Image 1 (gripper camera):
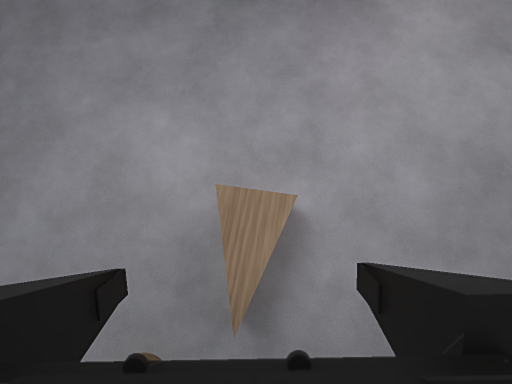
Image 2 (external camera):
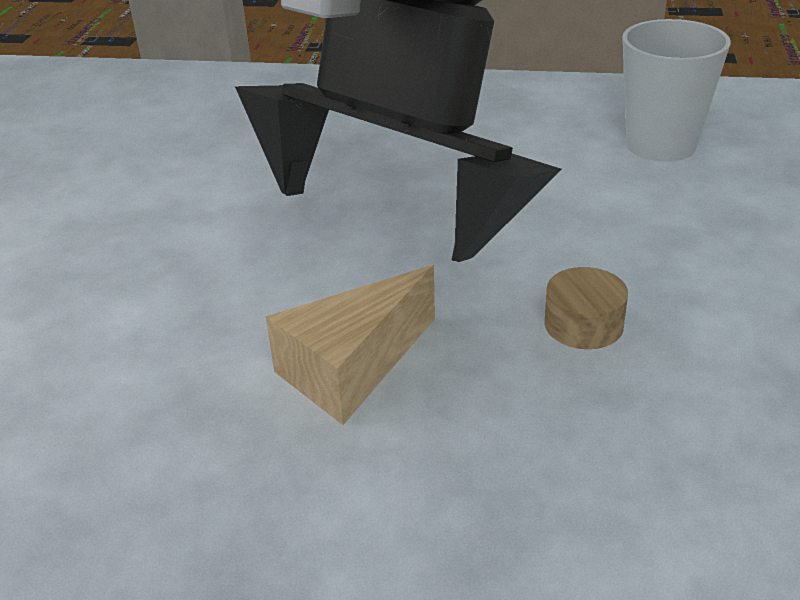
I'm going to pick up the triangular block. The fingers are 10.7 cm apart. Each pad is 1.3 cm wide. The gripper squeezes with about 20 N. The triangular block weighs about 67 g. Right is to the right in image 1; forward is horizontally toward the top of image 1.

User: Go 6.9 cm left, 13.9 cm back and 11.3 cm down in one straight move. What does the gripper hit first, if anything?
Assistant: The cylinder
